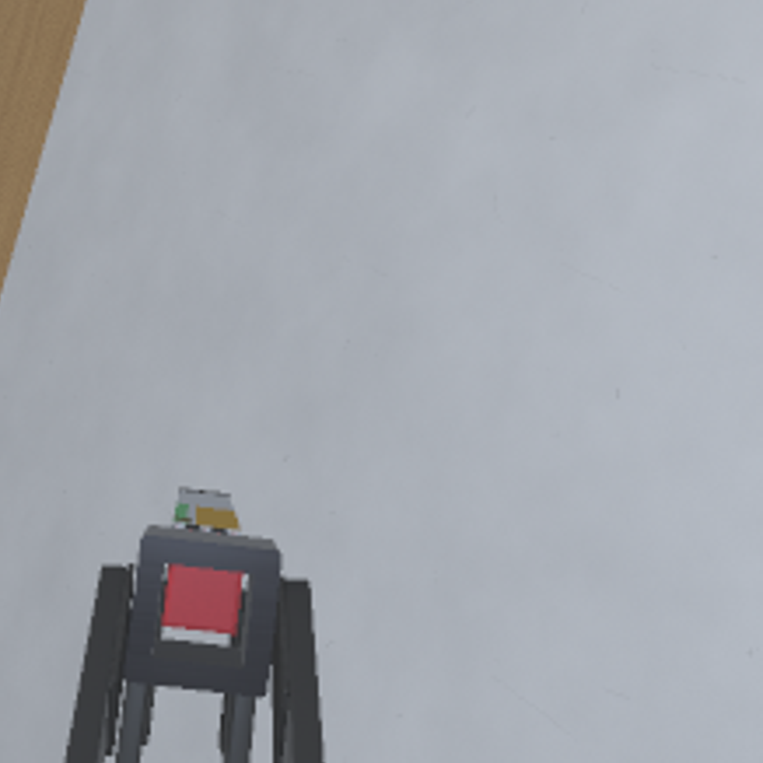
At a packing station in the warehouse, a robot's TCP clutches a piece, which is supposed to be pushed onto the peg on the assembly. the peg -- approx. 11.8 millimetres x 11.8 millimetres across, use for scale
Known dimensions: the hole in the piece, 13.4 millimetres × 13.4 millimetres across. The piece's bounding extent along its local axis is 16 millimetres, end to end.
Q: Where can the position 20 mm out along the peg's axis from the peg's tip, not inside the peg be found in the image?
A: [204, 614]

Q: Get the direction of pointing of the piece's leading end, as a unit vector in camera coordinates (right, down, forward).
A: [-0.03, 0.13, 0.99]

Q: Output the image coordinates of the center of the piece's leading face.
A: [203, 598]

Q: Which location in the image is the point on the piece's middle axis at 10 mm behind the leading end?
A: [203, 609]

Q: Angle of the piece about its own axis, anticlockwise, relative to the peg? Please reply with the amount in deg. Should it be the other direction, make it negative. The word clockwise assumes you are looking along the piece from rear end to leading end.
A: 0

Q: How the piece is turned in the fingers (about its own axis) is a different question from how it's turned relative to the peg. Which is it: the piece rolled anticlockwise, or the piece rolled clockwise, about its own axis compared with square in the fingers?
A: Clockwise

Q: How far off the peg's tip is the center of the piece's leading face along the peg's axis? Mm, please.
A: Hard to tell when looking along the axis: about 0 to 16 mm. A look from the side would settle it.

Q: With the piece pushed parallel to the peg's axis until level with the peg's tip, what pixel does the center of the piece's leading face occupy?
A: [203, 598]

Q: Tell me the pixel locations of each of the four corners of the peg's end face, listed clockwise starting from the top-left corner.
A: [175, 557], [239, 564], [231, 630], [167, 622]

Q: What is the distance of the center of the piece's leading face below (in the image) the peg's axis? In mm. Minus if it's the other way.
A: +1

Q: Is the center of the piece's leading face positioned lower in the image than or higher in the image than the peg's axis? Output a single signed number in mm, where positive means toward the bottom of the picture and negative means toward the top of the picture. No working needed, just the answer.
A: +1

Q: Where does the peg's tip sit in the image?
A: [203, 593]

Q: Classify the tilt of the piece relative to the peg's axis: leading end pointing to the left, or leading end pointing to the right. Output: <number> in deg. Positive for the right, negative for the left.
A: 0
